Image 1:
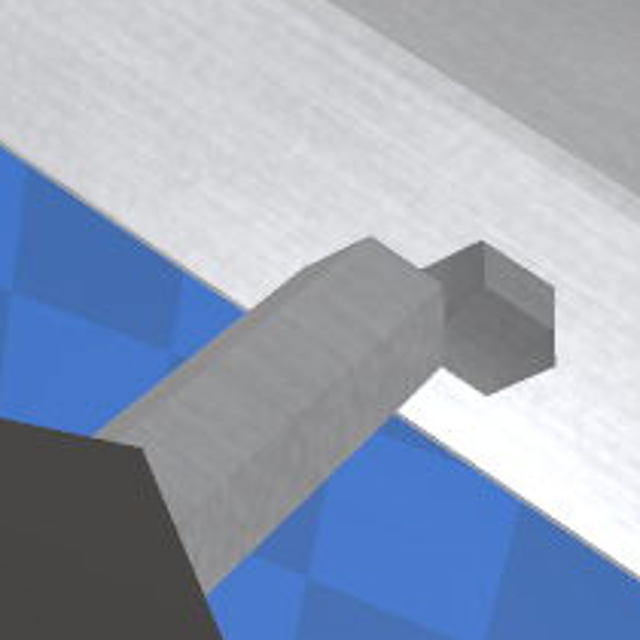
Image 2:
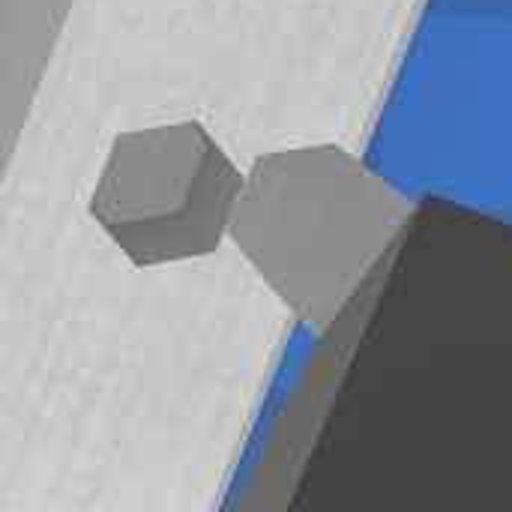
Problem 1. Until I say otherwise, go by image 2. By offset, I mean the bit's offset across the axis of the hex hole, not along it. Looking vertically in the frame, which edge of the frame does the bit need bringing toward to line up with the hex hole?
The bottom edge
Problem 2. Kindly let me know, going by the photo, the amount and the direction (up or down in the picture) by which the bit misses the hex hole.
Up, 1.4 mm
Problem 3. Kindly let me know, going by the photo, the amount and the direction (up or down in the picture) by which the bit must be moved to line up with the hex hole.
Down, 1.4 mm
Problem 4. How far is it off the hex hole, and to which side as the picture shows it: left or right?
5.2 mm to the right
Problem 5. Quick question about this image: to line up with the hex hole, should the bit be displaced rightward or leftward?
It should be displaced leftward.
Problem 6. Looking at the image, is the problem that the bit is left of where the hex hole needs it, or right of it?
It's right of it.
